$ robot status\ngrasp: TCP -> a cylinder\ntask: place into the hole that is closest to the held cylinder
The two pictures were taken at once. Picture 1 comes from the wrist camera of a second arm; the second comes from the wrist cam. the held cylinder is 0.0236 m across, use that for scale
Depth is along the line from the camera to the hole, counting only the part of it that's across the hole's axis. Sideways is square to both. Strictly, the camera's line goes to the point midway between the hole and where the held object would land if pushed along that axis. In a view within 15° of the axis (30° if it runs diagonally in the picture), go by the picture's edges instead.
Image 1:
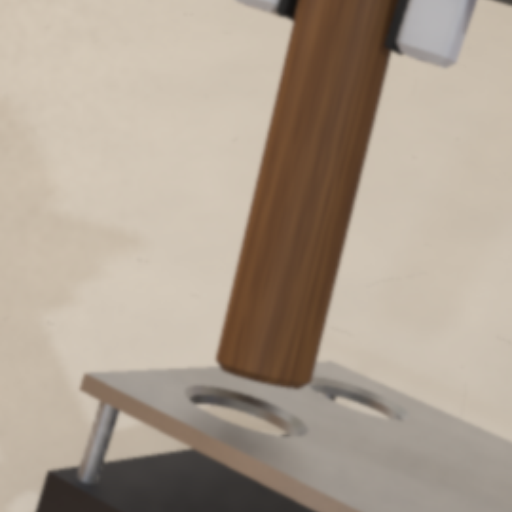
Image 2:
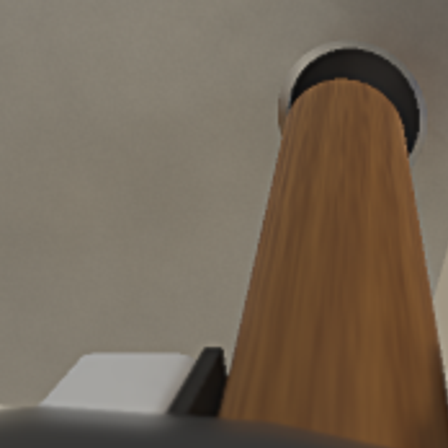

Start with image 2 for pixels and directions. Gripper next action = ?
Tilt the cylinder's tail end 8 degrees to the left, pivoting on its tip. Then push it straight in.
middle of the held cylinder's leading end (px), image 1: (261, 378)
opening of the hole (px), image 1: (246, 410)
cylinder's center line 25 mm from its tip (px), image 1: (285, 276)
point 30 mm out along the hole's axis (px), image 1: (286, 293)
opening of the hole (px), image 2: (352, 120)
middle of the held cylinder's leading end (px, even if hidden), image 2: (344, 137)
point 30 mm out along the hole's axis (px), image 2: (331, 162)
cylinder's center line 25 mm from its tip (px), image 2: (343, 187)
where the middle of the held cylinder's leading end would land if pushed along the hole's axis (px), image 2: (350, 127)
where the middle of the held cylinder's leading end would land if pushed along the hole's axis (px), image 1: (250, 410)
